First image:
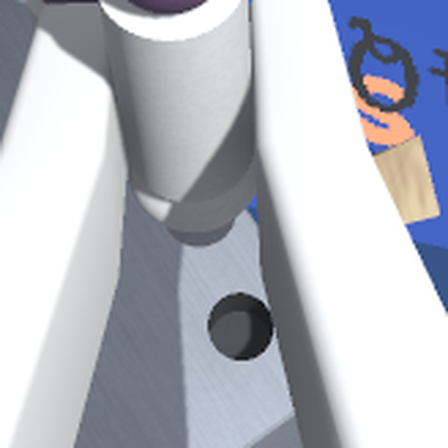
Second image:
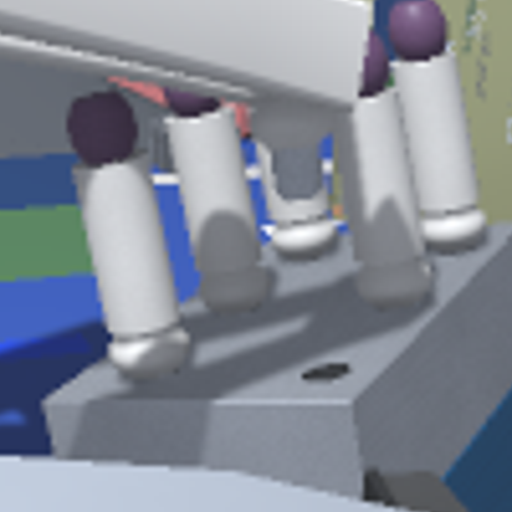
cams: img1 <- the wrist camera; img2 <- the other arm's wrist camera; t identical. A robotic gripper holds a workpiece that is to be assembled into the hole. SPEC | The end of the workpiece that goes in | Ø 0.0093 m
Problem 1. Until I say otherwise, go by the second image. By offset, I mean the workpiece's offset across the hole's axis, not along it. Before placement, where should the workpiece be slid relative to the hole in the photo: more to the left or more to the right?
It should be slid more to the left.
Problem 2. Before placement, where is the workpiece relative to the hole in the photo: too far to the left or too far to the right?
It's too far to the right.
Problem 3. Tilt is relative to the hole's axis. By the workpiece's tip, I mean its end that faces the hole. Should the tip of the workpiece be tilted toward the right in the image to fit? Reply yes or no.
yes
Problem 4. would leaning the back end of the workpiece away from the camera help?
no
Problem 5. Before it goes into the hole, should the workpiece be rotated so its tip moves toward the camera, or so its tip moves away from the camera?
It should be rotated so its tip moves away from the camera.
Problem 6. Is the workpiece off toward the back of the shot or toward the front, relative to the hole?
Toward the back
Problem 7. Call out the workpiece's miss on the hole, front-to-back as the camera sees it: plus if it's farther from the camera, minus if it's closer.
+6.6 mm
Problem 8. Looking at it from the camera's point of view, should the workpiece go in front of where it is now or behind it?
front
